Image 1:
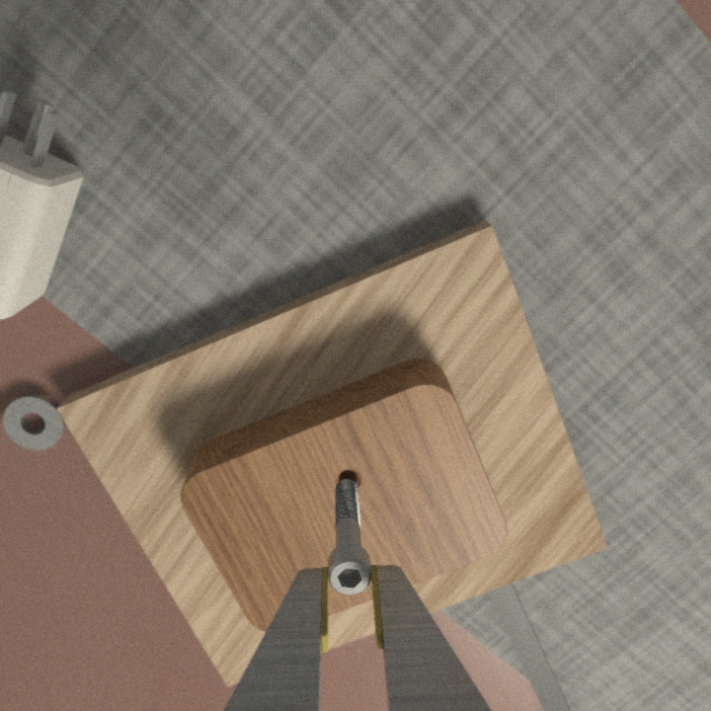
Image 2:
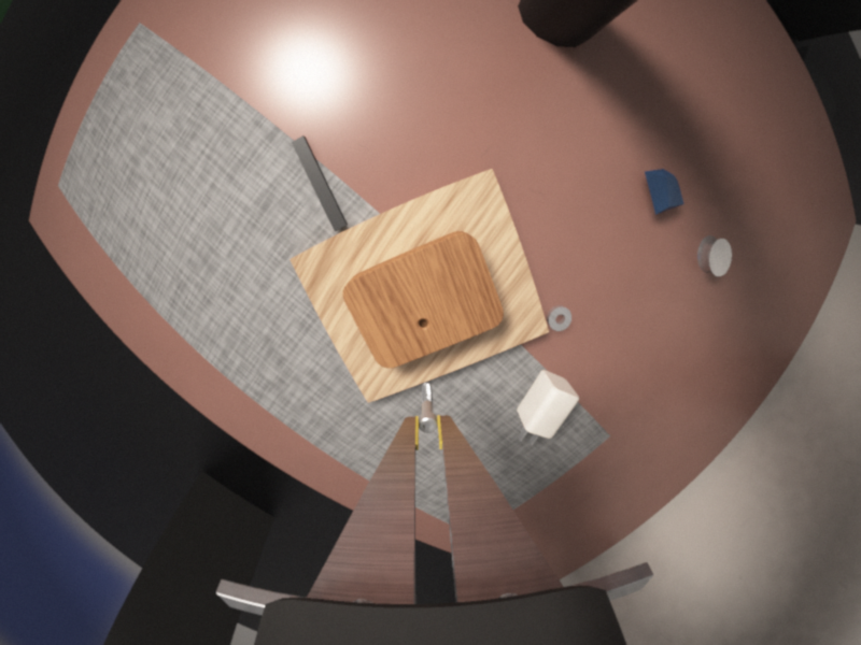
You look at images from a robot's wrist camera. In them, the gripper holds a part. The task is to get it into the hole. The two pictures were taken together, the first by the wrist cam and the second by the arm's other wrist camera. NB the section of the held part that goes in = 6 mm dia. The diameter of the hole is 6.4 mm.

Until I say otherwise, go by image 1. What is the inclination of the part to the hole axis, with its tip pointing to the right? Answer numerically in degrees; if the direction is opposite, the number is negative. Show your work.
Tip at (346, 488)
30 mm back along its center line: (349, 557)
If it were straight, that would be at (349, 557)
The difference has a component of 0.0 px to the right
At about 4.56 px/mm, that's 0.0 / 4.56 = 0.0 mm
Its back end leans asin(0.0 / 30) = 0° that way
=> 0
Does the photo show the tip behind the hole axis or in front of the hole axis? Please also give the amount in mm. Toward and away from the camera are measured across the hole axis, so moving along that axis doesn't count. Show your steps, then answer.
Image 1: tip at (346, 488), hole at (348, 480)
Image 2: tip at (426, 387), hole at (423, 324)
Let g be the gap along the axis, d the offset away from image 1's camera, and s the offset to the right in image 1
s ≈ -0.5 mm
In image 1 it looks 2.1 mm out along the axis: 0.49 g + 0.87 d = 2.1
In image 2 it looks 36.4 mm out along the axis: 0.34 g - 0.94 d + 0.01 s = 36.4
Solving: g = 44.5 mm, d = -22.6 mm
=> In front, 22.6 mm
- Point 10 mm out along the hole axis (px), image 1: (348, 496)
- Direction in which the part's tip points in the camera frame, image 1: [-0.03, -0.33, 0.94]
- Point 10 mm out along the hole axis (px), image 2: (423, 329)
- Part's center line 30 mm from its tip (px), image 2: (427, 417)
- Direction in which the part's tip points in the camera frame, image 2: [-0.03, -0.34, 0.94]
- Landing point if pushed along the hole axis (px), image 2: (425, 354)
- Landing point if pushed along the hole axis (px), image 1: (344, 417)
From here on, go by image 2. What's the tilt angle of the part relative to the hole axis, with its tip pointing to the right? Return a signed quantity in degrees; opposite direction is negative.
0
